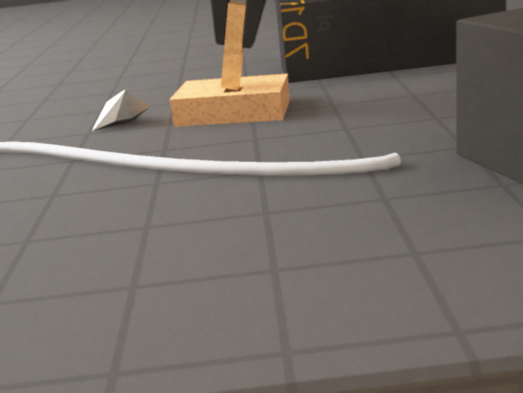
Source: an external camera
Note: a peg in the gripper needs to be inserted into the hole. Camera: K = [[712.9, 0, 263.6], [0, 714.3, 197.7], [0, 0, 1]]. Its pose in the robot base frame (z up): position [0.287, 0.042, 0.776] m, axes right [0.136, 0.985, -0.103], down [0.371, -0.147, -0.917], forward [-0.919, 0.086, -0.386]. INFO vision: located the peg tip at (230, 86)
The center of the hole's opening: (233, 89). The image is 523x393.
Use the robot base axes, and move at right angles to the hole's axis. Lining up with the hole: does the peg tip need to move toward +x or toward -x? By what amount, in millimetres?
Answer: 2.6 mm +x
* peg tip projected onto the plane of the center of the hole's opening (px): (230, 88)
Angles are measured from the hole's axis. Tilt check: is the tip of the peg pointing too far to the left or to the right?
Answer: left
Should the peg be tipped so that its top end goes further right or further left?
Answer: left
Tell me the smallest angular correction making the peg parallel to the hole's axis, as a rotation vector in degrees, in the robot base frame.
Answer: [12, -4, 0]
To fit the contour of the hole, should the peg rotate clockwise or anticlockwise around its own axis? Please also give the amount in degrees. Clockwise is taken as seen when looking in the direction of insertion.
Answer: Unclear from this view: probably between 14° clockwise and 14° anticlockwise. A closer look or another angle would help.
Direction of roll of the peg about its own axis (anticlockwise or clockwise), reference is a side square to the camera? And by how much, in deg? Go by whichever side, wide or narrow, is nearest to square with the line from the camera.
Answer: Hard to tell from this view: somewhere between 20° clockwise and 8° anticlockwise. I'd look again from closer, or from another side.
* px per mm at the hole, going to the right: 2.2
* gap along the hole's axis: 1.0 mm
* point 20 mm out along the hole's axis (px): (227, 44)
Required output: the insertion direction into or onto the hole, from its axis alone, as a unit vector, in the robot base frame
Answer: [0.00, 0.00, -1.00]
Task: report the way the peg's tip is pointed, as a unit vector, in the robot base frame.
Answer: [-0.07, -0.21, -0.98]
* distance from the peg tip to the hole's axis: 2.7 mm
